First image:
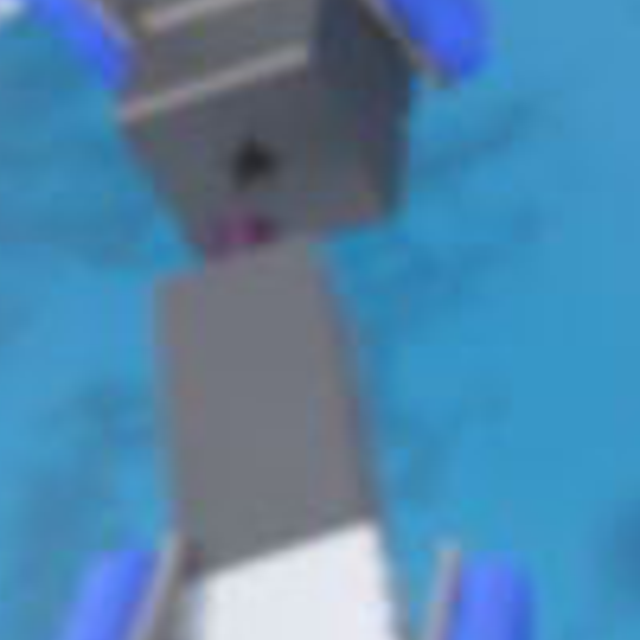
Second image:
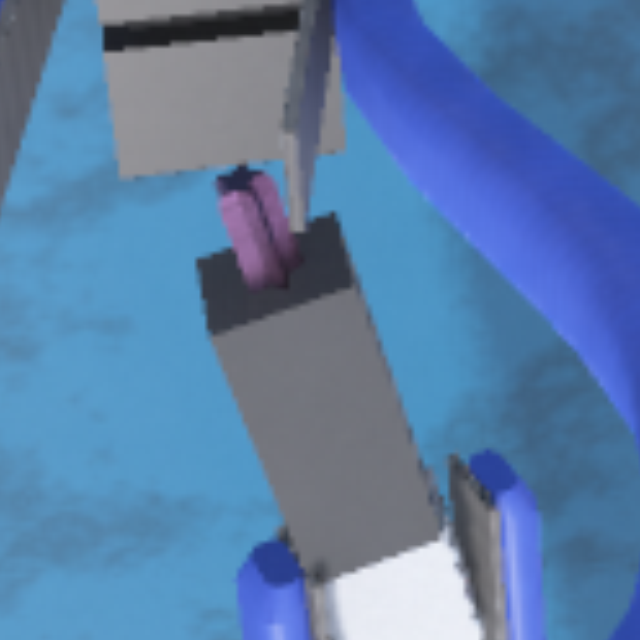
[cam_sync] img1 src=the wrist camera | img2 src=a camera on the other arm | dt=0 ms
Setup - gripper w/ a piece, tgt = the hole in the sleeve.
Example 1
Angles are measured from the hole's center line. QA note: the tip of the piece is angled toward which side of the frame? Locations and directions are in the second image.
Left
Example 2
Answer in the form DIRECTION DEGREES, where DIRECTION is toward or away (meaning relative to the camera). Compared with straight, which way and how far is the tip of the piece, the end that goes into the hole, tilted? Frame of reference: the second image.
toward 3
